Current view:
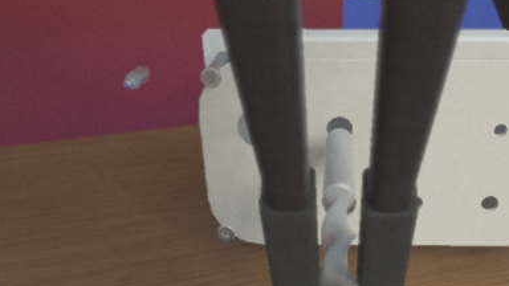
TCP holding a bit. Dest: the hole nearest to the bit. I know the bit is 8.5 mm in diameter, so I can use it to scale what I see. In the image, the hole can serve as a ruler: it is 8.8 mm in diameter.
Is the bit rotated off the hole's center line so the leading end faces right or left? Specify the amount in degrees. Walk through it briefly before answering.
Leading end at [339, 140]
50 mm back along its center line: [338, 209]
If it were straight, that would be at [339, 209]
The difference has a component of 0.4 px left
At about 3.97 px/mm, that's 0.4 / 3.97 = 0.1 mm
Its tail end leans asin(0.1 / 50) = 0° that way
Answer: 0°
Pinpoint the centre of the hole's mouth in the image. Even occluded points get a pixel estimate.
[339, 129]
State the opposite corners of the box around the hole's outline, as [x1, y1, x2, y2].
[326, 116, 352, 142]
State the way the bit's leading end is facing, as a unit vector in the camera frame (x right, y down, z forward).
[0.02, -0.54, 0.84]
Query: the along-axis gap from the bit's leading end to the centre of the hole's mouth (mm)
10.1 mm
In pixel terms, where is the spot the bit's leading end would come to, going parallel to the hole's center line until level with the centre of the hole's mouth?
[339, 129]
